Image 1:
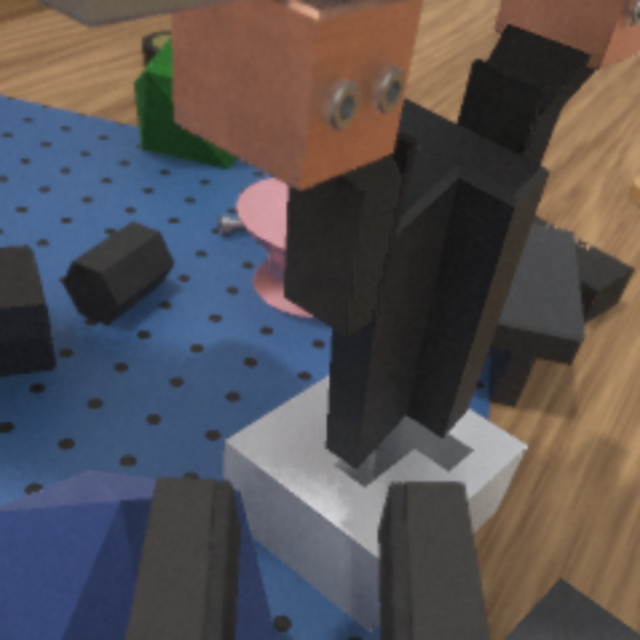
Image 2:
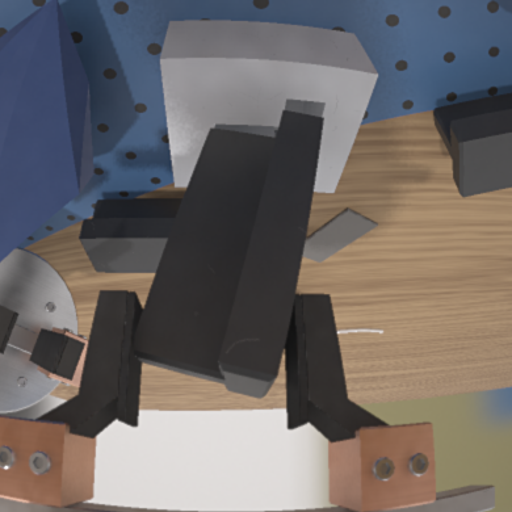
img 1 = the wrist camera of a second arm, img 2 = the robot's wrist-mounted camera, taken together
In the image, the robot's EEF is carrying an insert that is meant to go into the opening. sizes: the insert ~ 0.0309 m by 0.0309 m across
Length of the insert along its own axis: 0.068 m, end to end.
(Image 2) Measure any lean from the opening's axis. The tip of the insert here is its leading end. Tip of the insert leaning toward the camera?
Yes

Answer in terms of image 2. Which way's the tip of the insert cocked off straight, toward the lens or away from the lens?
Toward

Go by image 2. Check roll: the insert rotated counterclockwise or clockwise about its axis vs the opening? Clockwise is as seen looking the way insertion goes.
counterclockwise

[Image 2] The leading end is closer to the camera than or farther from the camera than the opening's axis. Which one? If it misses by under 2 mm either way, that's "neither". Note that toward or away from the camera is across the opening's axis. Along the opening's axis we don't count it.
closer

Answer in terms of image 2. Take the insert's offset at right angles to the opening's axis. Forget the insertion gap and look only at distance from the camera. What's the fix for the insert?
Move it away from the camera.

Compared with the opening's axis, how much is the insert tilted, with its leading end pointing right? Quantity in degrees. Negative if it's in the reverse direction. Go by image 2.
15

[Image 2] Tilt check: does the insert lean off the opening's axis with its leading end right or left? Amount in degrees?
right, 15°
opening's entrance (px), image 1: [388, 445]
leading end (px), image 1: [379, 420]
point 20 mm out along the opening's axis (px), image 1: [406, 383]
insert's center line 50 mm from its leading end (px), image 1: [405, 262]
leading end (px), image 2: [263, 143]
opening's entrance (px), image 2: [265, 138]
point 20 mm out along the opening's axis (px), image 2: [270, 184]
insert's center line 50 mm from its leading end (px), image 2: [221, 298]
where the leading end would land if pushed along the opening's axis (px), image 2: [262, 129]
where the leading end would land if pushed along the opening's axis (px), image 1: [374, 441]

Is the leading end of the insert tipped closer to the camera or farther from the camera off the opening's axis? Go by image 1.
farther

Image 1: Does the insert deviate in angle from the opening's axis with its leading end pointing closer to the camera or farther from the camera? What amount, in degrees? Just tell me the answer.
farther, 14°
